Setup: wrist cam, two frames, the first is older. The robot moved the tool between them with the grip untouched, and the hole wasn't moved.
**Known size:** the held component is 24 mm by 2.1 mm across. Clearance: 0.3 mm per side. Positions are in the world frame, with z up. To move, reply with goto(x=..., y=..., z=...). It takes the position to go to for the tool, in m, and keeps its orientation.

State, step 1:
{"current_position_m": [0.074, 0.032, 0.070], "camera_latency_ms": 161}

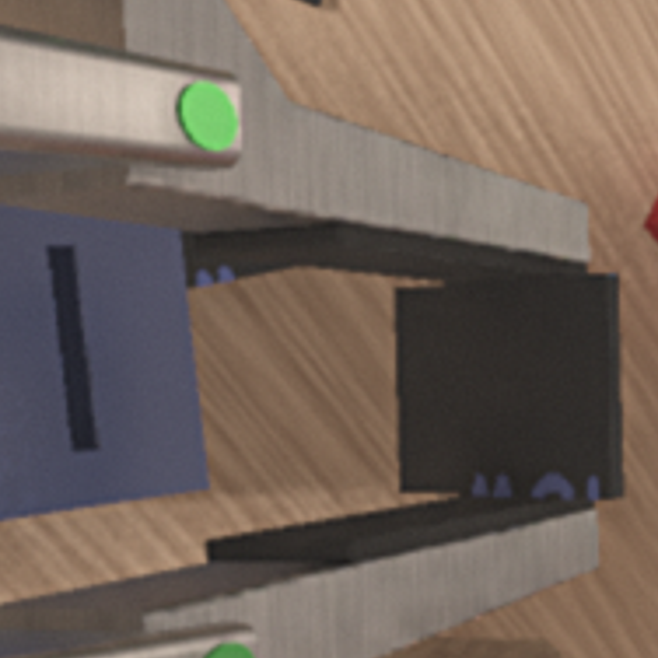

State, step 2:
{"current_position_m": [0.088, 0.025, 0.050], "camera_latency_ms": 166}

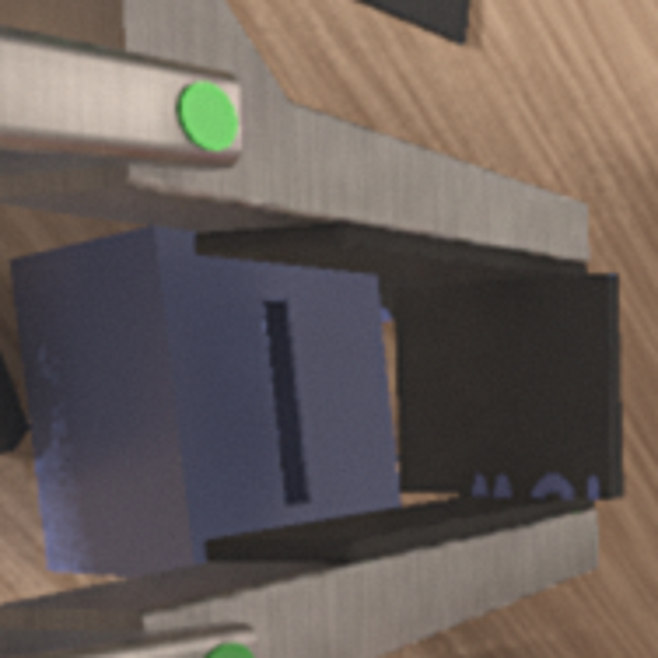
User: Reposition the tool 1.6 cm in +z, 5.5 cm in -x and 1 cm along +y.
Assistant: goto(x=0.033, y=0.035, z=0.066)

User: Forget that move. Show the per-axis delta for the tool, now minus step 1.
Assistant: [0.014, -0.007, -0.020]

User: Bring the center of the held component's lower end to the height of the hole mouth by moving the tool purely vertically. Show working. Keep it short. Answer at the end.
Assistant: Now at [0.088, 0.025, 0.050]
Move by [0.000, 0.000, -0.014]
x: 0.088 + 0.000 = 0.088
y: 0.025 + 0.000 = 0.025
z: 0.050 - 0.014 = 0.036
Answer: goto(x=0.088, y=0.025, z=0.036)
